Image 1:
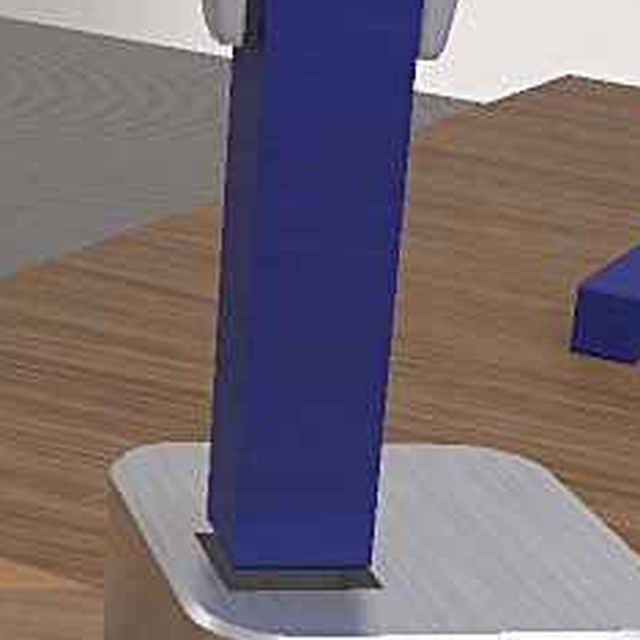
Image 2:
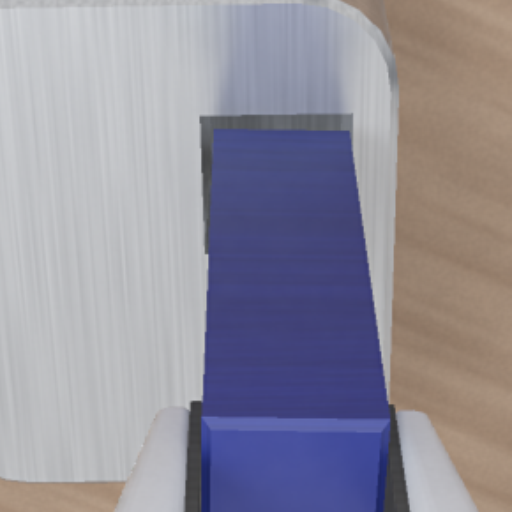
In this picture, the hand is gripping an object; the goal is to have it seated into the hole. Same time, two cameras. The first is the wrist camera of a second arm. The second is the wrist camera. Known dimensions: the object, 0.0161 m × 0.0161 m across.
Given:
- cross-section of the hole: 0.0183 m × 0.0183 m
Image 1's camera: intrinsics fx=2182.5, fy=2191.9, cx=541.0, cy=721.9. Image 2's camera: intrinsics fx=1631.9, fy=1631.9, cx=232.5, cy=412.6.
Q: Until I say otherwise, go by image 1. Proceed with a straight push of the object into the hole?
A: Not yet. Turn the object 2° counterclockwise, as seen from its back end. Then slide it straight in.

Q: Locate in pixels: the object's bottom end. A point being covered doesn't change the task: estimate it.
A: (286, 547)

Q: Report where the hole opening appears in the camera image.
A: (287, 560)

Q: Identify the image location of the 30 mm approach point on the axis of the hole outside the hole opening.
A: (308, 307)

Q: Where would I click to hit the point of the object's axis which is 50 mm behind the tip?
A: (318, 107)

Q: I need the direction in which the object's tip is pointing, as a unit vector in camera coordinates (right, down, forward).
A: [-0.12, 0.90, 0.41]

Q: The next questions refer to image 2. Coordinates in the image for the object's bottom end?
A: (279, 189)

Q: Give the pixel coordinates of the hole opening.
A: (277, 185)

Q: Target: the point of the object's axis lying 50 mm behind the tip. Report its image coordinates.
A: (289, 407)

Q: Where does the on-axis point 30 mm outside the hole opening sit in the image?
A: (279, 301)

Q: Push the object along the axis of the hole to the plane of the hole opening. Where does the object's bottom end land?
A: (279, 183)

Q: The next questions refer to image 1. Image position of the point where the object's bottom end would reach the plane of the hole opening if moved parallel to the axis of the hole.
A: (285, 561)

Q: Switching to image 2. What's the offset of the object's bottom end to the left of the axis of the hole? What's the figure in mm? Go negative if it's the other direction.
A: -0.3

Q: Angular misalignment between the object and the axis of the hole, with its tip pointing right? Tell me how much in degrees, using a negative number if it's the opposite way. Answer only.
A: -1
